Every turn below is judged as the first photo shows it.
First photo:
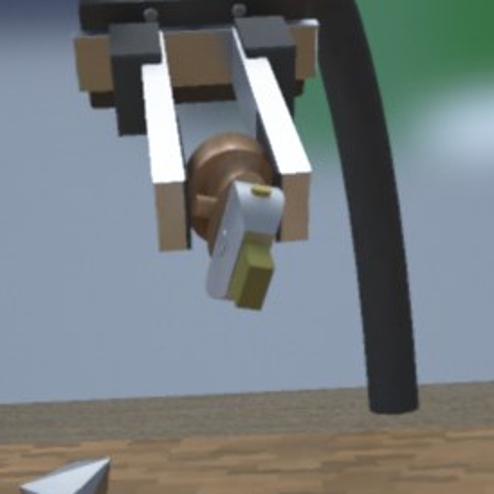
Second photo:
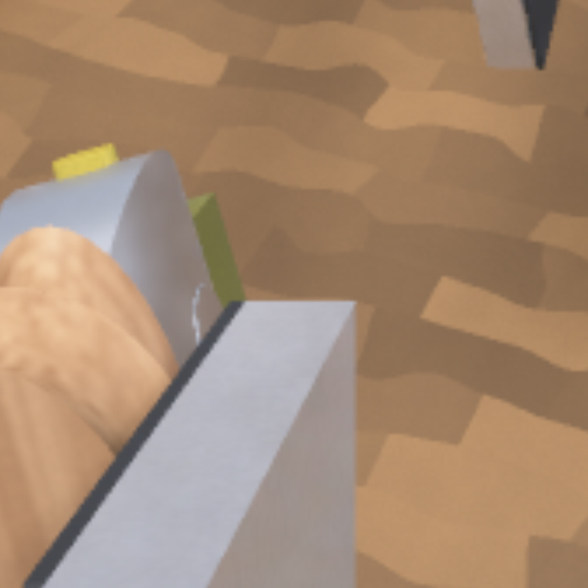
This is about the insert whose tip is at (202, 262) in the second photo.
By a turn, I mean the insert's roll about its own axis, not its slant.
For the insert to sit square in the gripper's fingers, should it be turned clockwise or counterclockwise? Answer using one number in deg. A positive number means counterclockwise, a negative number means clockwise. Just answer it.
16
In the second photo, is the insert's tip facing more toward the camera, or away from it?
away
